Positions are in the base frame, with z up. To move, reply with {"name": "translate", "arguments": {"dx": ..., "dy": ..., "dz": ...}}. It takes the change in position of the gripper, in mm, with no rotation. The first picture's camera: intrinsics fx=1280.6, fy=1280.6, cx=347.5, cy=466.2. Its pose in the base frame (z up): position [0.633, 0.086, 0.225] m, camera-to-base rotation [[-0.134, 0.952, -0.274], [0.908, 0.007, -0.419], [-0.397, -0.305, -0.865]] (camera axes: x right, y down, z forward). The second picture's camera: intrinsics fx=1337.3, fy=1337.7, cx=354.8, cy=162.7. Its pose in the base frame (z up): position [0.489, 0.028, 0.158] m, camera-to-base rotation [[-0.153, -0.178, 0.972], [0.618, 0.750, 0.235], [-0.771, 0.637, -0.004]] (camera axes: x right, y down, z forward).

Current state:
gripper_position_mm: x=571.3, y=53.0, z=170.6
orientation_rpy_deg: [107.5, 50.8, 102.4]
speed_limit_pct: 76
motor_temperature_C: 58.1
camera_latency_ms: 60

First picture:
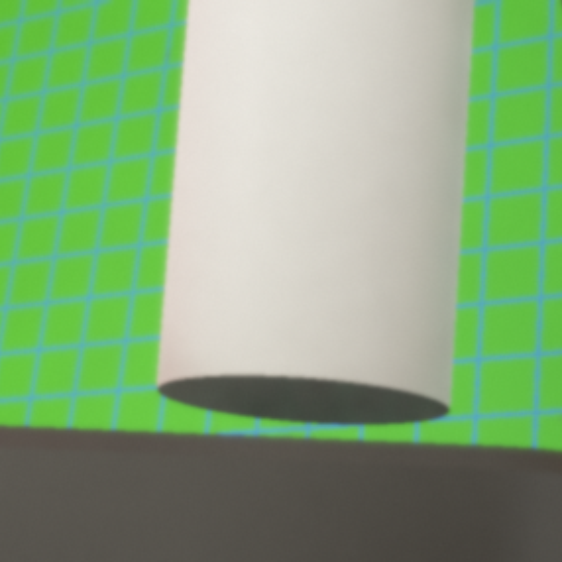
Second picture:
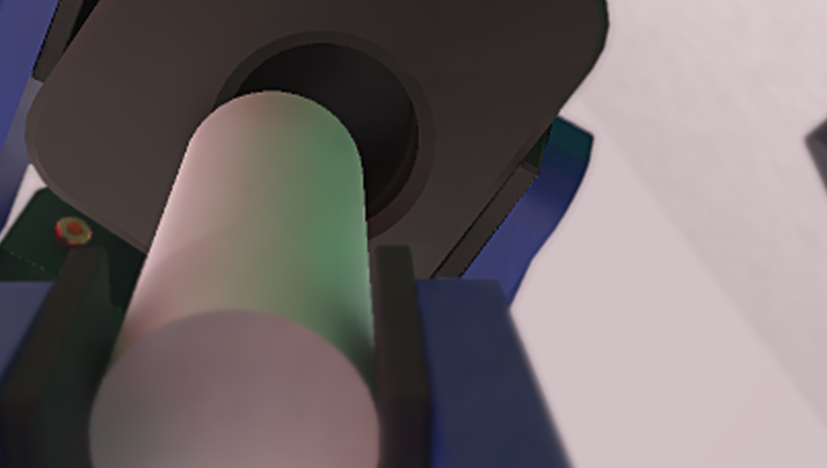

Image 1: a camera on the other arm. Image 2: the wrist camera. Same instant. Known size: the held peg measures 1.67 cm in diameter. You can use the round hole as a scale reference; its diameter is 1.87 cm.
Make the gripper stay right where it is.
{"name": "translate", "arguments": {"dx": 0.0, "dy": 0.0, "dz": 0.0}}

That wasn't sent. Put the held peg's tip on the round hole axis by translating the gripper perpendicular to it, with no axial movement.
{"name": "translate", "arguments": {"dx": -0.9, "dy": 1.0, "dz": -4.9}}
